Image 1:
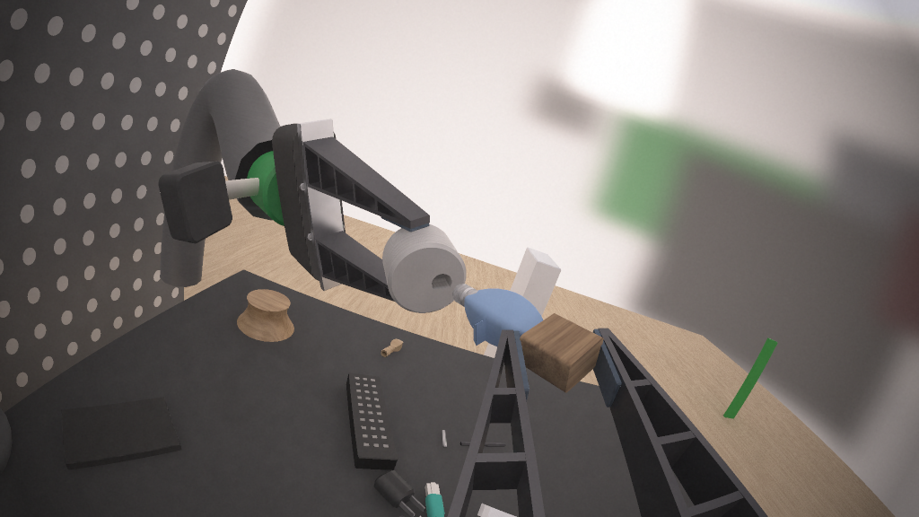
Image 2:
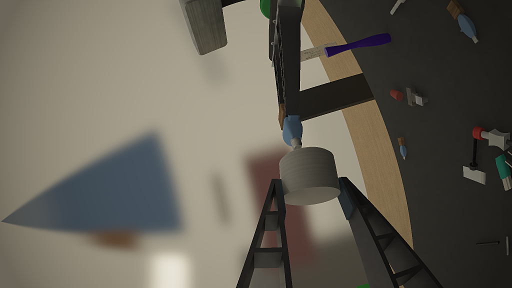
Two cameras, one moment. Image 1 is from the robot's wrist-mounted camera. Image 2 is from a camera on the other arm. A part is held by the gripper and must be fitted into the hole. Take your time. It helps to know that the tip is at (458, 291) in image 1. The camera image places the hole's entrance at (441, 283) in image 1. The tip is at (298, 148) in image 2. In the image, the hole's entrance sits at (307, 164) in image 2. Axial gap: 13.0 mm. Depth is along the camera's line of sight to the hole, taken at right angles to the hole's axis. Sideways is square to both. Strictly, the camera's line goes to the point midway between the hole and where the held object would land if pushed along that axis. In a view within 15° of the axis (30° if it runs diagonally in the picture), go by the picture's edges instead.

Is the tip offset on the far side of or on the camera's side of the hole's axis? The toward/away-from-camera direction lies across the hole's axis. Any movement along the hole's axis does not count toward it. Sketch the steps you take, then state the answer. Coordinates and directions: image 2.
Image 2: tip at (298, 148), hole at (307, 164)
Image 1: tip at (458, 291), hole at (441, 283)
Let g be the gap along the axis, d the offset away from image 2's camera, and s the offset to the right in image 2
s ≈ -4.0 mm
In image 2 it looks 10.7 mm out along the axis: 0.9 g - 0.44 d - 0.01 s = 10.7
In image 1 it looks 4.2 mm across the axis (right is positive): 0.81 d - 0.59 s = 4.2
Solving: g = 13.0 mm, d = 2.3 mm
Final answer: Far side

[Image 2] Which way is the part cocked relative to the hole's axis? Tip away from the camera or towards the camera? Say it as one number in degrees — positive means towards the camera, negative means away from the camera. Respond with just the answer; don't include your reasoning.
22

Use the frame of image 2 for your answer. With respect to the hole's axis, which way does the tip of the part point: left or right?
Right

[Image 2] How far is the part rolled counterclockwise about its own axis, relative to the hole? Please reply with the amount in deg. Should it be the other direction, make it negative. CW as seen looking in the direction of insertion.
2
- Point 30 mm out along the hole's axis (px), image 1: (463, 327)
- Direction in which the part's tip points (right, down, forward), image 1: [-0.64, -0.32, 0.70]
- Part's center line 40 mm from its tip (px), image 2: (288, 120)
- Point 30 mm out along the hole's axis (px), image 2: (301, 124)
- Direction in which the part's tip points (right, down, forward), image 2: [0.04, 0.56, -0.83]
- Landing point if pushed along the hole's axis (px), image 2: (300, 166)
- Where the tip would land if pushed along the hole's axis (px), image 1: (449, 274)

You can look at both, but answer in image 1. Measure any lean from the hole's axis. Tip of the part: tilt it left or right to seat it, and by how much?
Right by 22°

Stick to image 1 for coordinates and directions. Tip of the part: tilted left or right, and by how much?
Left by 22°
